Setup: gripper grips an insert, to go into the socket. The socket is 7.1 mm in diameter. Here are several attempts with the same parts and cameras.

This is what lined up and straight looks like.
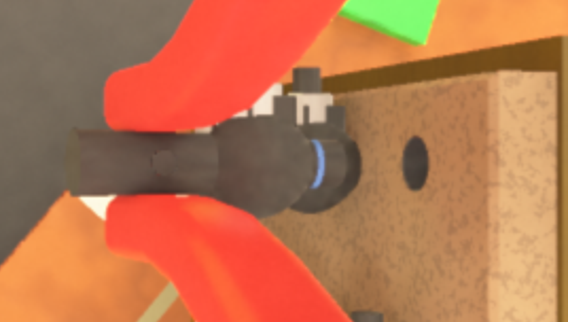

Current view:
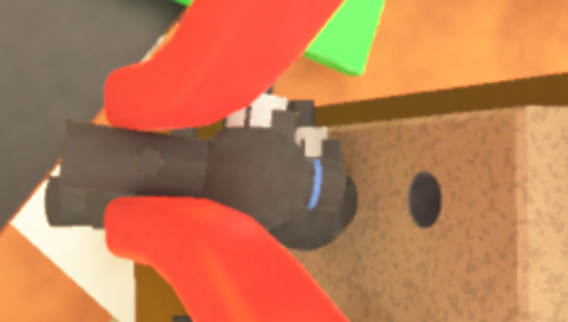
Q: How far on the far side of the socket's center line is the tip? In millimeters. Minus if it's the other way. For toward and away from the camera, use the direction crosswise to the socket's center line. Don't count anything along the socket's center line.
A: 1.0
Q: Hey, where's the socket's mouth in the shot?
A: (424,199)
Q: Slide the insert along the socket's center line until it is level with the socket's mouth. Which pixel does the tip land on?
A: (419,187)

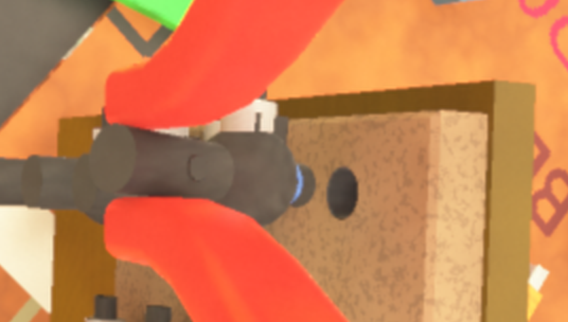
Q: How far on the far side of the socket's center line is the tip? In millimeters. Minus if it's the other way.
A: 2.4
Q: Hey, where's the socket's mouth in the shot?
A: (342,193)
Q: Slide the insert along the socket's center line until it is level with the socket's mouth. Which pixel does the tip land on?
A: (331,187)

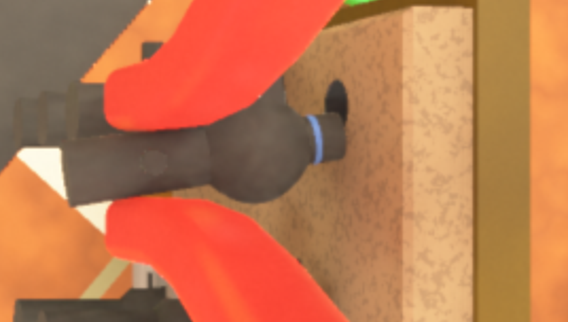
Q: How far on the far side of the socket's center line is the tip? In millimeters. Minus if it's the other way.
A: -2.5
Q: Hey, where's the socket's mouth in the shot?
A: (335,107)
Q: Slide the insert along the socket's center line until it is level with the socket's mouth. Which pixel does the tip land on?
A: (343,136)

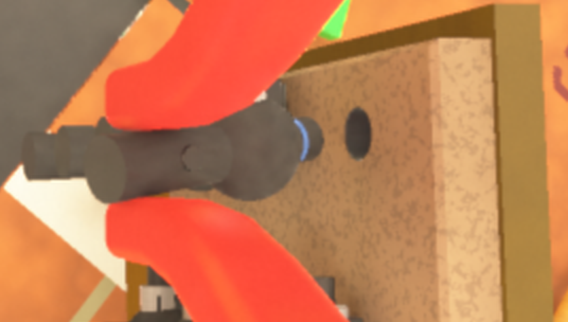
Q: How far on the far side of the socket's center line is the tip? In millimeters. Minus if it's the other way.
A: 1.1
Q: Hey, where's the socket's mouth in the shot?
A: (357,133)
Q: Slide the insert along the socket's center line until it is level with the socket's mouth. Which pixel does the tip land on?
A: (353,137)

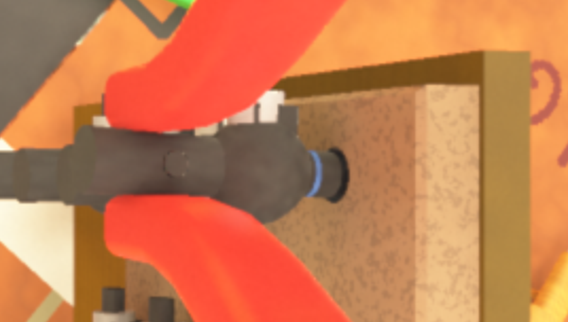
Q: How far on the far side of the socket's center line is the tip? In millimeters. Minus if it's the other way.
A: 0.3
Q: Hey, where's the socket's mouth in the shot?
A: (333,175)
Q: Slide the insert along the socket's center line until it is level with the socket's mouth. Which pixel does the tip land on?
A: (332,175)

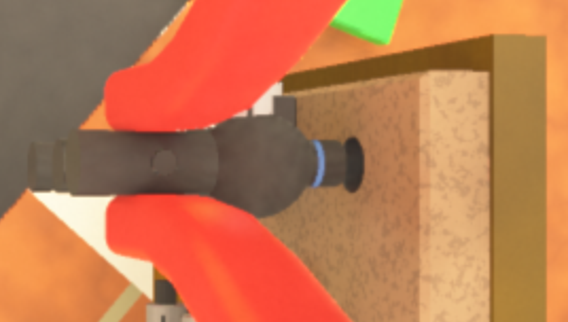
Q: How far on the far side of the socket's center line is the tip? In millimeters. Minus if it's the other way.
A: 0.1
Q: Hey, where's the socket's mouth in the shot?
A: (351,164)
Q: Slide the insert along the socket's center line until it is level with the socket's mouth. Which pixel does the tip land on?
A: (351,163)

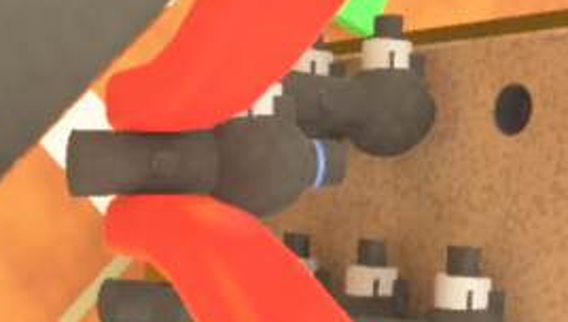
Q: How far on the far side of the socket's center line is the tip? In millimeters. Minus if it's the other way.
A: 0.4
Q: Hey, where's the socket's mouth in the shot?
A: (512,109)
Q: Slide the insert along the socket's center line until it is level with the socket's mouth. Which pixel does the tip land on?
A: (500,180)
